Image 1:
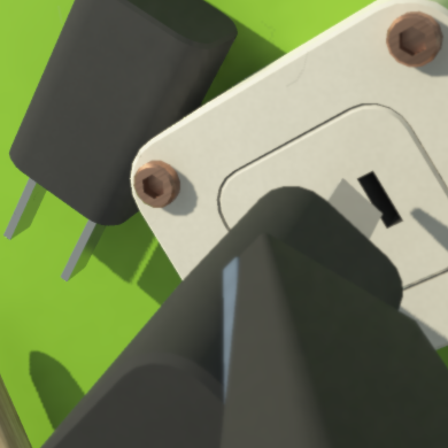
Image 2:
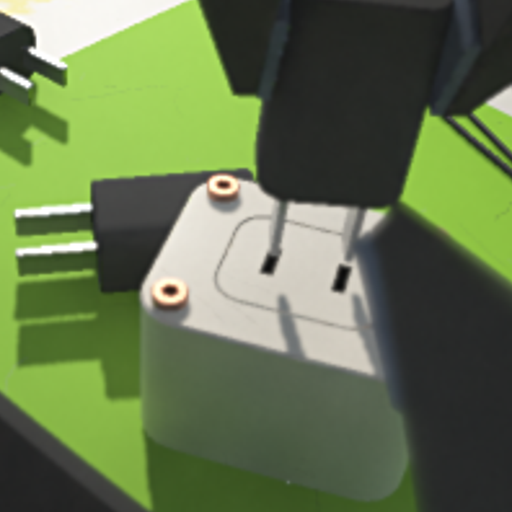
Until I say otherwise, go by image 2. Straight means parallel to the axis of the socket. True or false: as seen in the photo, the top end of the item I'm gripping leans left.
False
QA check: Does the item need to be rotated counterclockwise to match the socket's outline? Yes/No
No
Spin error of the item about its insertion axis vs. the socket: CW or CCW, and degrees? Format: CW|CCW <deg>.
CCW 17
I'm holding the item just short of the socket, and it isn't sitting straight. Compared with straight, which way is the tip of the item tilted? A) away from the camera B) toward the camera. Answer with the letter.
A
